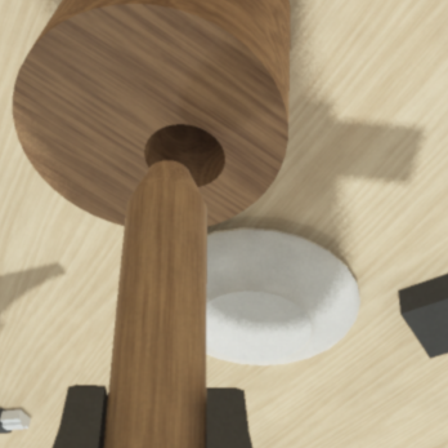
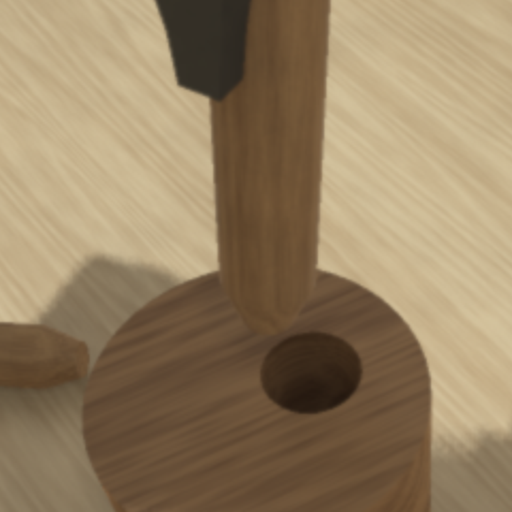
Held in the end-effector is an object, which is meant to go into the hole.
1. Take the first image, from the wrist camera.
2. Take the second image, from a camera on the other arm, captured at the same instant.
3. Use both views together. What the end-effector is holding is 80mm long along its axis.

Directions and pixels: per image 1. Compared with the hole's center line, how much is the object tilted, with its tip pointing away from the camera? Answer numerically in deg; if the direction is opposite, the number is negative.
-4

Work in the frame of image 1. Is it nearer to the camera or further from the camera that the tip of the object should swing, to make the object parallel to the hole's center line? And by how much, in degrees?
Further, 4°

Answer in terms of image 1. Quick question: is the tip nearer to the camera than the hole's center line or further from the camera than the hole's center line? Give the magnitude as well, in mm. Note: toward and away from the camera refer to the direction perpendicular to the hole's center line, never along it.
Nearer, 6.0 mm

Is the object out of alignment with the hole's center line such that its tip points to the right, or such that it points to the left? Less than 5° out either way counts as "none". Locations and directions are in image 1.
Left

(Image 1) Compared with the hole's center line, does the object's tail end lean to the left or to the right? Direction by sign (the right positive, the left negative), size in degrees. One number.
7

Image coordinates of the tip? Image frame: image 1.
[168, 176]

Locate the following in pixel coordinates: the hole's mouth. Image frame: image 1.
[184, 157]

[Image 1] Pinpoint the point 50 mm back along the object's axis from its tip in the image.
[157, 387]

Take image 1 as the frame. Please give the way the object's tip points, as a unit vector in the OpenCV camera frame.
[0.01, -0.79, 0.62]

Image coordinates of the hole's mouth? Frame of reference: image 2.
[311, 371]

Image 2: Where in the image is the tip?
[268, 315]

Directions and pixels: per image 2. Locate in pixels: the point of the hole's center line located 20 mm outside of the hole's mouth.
[300, 301]

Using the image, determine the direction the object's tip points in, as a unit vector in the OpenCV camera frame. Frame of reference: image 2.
[-0.10, 0.56, 0.83]

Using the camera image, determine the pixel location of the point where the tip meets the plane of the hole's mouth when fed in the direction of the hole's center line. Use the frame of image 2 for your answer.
[278, 366]

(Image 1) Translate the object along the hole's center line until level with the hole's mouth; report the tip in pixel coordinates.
[178, 135]

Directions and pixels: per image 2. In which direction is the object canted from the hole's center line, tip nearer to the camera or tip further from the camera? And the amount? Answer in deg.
Nearer, 2°

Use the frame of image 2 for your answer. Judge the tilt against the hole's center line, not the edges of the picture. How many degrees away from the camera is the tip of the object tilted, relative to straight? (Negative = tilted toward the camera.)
-2°
